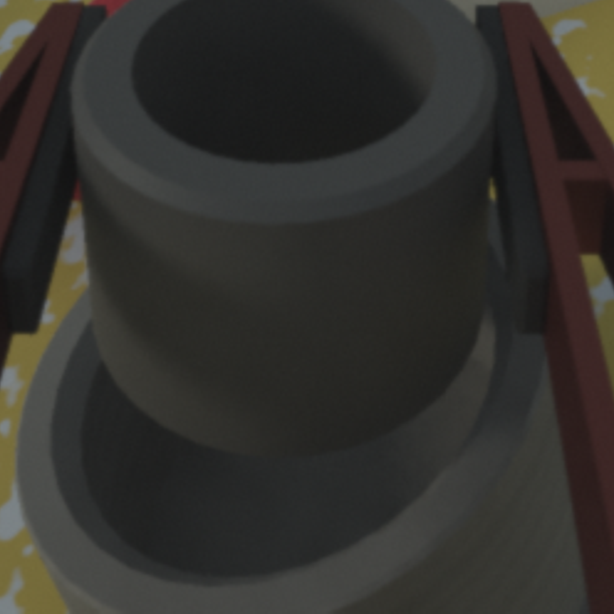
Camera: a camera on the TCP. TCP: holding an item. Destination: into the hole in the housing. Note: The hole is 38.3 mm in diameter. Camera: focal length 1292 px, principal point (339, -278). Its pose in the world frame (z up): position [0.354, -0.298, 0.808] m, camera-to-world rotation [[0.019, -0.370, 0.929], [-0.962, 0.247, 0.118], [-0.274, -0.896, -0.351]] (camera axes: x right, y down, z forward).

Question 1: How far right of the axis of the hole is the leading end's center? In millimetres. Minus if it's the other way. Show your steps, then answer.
Leading end at (289, 281), hole at (279, 348)
Gap along the axis ≈ 5.6 mm
Pushed straight in, it lands at (307, 328)
Its miss has a component of 33.2 px right
Scale that way ≈ 11.46 px/mm
Offset = 33.2 / 11.46 = 2.9 mm
Answer: 2.9
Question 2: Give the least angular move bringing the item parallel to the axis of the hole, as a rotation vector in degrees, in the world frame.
[-16, 0, 0]
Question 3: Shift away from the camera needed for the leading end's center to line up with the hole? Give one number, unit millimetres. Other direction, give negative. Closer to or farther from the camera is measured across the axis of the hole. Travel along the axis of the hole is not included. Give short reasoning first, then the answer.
Leading end at (289, 281), hole at (279, 348)
Gap along the axis ≈ 5.6 mm
Pushed straight in, it lands at (307, 328)
Its miss has a component of 5.3 px away from the camera
Scale that way ≈ 8.41 px/mm
Offset = 5.3 / 8.41 = 0.6 mm
Answer: -0.6
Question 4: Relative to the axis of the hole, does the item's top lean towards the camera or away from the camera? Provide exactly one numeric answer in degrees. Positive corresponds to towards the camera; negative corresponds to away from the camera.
6
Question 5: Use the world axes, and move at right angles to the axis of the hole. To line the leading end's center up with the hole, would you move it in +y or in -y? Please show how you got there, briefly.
Move right ≈ -2.9 mm, along [0.34, -0.94, 0.00]
Move away from the camera ≈ -0.6 mm, along [0.94, 0.34, 0.00]
y: -2.9 × -0.94 + -0.6 × 0.34 = 2.5 mm
Answer: +y
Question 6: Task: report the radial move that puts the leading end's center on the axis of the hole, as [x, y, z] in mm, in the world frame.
[-1.6, 2.5, 0.0]
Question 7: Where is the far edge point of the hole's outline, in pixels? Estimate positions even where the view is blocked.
(229, 216)
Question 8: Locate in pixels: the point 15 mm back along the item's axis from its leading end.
(286, 145)
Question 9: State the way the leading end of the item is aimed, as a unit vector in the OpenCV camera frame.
[0.00, 0.93, 0.38]
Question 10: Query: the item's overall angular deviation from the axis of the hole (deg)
16
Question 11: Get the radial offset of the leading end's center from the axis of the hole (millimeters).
3.0
